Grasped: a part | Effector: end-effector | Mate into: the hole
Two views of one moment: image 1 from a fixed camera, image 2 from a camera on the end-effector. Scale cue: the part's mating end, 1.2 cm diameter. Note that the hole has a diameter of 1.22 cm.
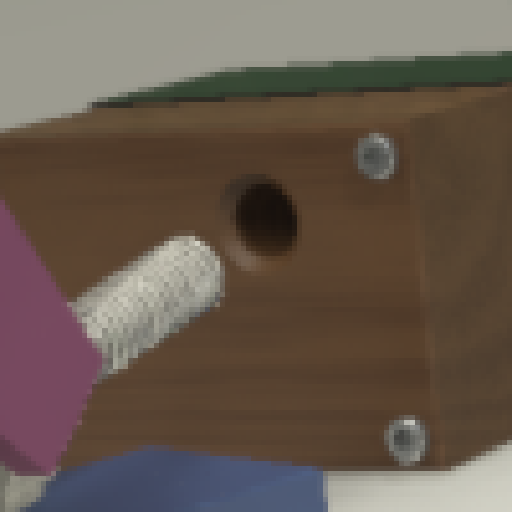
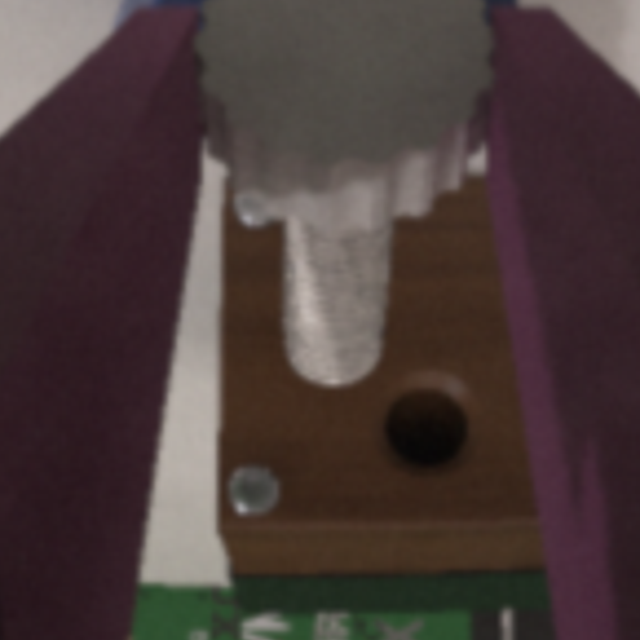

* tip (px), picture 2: (333, 344)
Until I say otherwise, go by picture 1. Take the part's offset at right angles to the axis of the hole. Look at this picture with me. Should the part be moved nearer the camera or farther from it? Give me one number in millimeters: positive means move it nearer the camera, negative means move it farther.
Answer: -12.5 mm
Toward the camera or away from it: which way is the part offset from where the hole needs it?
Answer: Toward
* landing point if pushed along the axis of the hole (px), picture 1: (326, 229)
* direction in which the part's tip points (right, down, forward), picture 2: [-0.02, 0.68, 0.73]
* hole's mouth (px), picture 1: (257, 223)
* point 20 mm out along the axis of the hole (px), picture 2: (433, 385)
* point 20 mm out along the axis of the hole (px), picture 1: (181, 248)
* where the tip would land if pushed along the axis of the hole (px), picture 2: (336, 417)
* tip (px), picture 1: (192, 273)
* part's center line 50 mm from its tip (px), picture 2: (343, 103)
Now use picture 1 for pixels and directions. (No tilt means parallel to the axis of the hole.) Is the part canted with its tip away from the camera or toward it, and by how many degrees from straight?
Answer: Tip toward the camera, 4°
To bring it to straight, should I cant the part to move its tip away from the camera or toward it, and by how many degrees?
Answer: Tip away from the camera, 4°
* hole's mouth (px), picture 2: (427, 423)
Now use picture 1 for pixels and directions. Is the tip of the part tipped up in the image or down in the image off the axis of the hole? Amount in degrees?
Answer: up, 10°
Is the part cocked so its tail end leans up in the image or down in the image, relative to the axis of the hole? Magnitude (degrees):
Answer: down, 10°
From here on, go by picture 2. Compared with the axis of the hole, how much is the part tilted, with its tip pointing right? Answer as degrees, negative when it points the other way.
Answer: -2
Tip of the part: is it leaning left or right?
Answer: Left.
